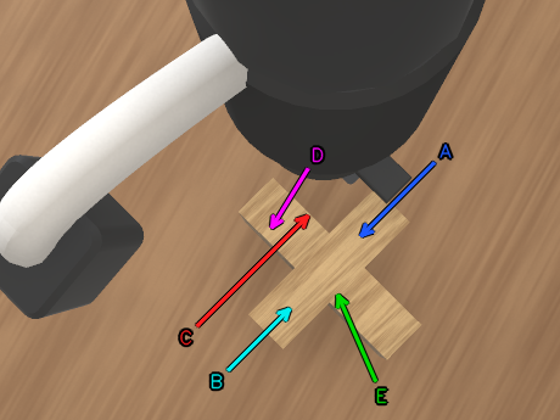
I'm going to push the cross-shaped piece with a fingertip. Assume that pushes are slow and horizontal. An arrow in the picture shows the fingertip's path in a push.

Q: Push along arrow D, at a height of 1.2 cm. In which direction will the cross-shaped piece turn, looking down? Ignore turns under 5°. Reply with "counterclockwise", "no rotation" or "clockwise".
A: counterclockwise
